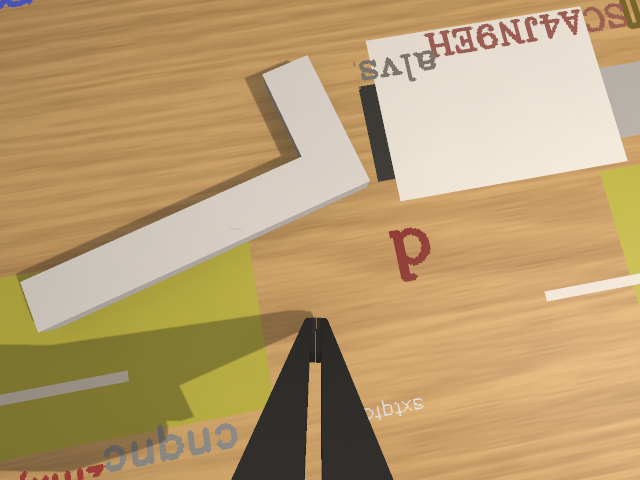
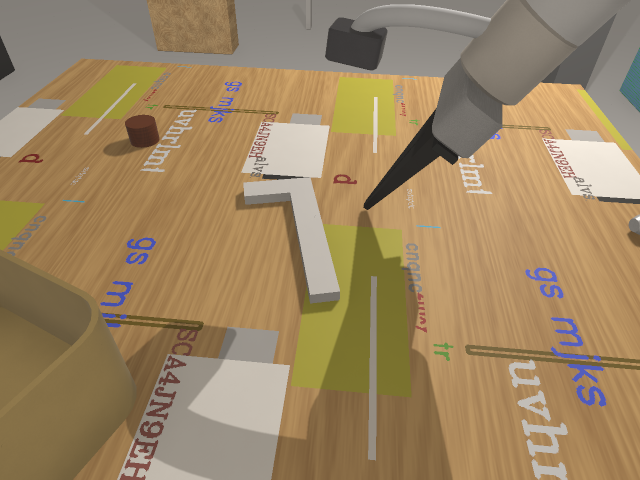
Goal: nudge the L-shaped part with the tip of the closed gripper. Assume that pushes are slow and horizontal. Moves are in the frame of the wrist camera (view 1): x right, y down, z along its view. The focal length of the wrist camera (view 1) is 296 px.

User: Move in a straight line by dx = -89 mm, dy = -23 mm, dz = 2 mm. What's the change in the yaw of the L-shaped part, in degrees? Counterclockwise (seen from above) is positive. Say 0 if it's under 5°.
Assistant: -9

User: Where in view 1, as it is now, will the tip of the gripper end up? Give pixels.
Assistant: (118, 269)

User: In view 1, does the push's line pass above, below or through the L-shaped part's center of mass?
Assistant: Below it

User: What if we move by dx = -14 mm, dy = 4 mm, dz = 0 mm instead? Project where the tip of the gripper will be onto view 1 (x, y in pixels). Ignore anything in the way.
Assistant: (284, 330)
